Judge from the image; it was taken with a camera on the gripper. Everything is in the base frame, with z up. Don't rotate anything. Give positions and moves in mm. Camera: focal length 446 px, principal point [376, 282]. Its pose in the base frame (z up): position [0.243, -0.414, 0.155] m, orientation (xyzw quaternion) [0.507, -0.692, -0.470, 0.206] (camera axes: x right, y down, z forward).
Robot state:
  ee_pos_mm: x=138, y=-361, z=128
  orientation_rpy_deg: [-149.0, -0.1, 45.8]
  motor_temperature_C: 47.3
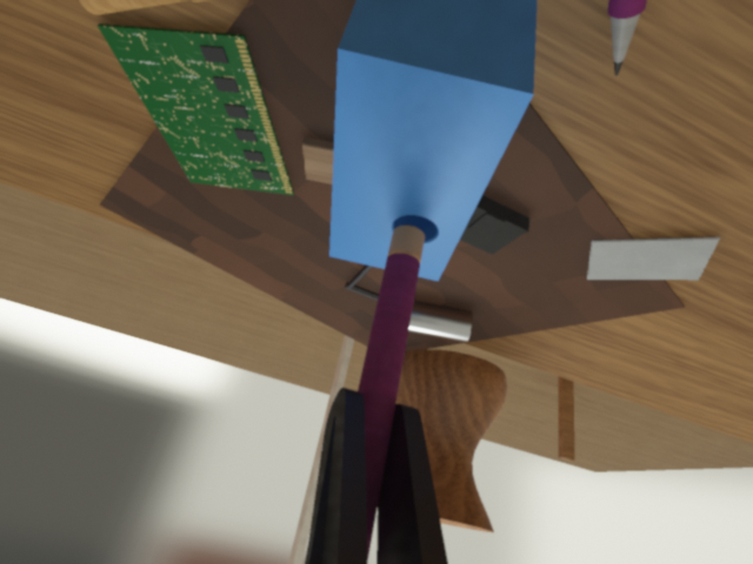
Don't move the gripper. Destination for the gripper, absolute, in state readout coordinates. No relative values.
x=138, y=-361, z=128

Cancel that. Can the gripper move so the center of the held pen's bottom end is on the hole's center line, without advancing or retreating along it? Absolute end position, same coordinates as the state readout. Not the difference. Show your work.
Now at x=138, y=-361, z=128
Move by x=0, y=-2, z=0
x: 138 + 0 = 138
y: -361 - 2 = -363
z: 128 + 0 = 128
Final answer: x=138, y=-363, z=128
